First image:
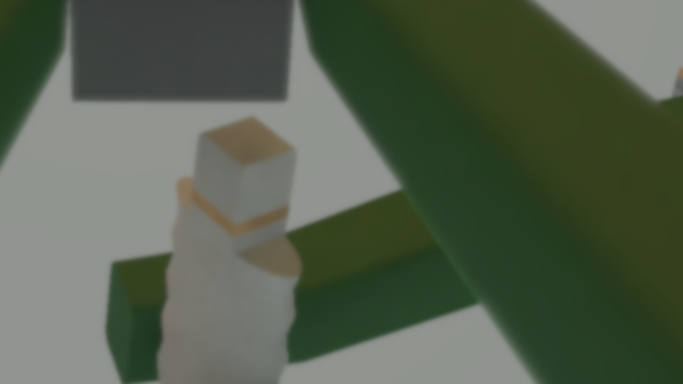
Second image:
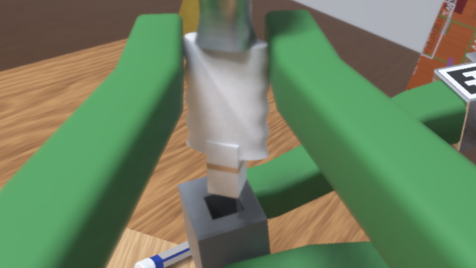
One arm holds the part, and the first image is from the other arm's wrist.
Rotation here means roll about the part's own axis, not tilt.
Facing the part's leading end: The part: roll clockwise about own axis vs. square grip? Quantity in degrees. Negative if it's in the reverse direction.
-20
